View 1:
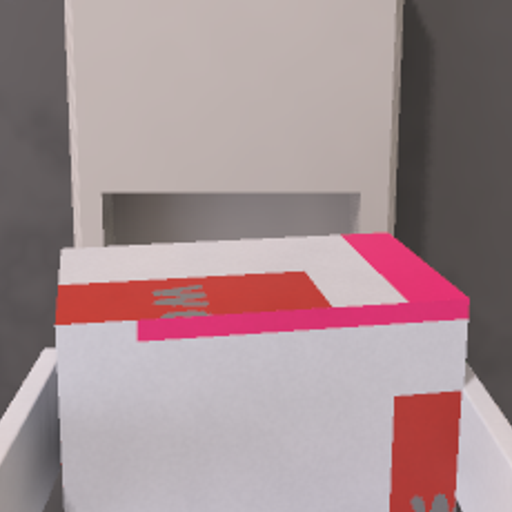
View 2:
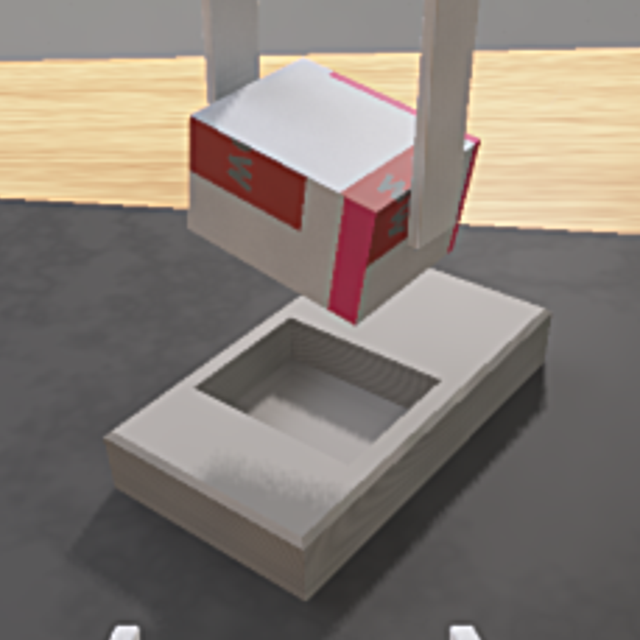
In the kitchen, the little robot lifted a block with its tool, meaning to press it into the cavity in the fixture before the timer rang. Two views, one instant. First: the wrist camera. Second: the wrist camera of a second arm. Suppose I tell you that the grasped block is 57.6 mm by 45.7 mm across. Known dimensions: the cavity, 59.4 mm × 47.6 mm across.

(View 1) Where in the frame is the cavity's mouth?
(231, 290)
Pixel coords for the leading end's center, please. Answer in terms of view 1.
(230, 362)
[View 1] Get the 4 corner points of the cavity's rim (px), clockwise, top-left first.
(101, 192), (360, 192), (354, 384), (108, 384)
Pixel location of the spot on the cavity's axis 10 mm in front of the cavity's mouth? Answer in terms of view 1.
(231, 306)
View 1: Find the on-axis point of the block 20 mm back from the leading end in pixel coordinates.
(250, 415)
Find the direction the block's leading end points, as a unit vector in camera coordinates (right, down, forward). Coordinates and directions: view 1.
[-0.17, -0.22, 0.96]
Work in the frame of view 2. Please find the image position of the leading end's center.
(321, 239)
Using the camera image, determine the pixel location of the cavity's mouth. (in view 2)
(316, 384)
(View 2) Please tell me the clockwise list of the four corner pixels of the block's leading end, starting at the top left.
(187, 228), (292, 165), (452, 249), (355, 326)
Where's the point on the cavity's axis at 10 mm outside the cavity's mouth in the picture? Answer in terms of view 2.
(315, 357)
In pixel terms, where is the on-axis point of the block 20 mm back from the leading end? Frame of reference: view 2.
(329, 175)
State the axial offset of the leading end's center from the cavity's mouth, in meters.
0.0482 m
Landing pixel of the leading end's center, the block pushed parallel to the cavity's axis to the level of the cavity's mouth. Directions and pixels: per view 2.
(324, 378)
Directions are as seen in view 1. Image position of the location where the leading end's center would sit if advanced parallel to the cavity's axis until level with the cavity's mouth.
(231, 275)
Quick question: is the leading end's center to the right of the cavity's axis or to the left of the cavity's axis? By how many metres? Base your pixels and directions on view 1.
0.0000 m
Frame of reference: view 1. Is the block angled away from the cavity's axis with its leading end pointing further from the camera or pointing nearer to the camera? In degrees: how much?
0.0°
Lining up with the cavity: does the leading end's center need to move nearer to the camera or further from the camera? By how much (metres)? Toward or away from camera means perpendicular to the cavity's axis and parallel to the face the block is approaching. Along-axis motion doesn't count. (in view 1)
Further, 0.0038 m
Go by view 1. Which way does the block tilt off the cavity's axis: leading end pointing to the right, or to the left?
Left
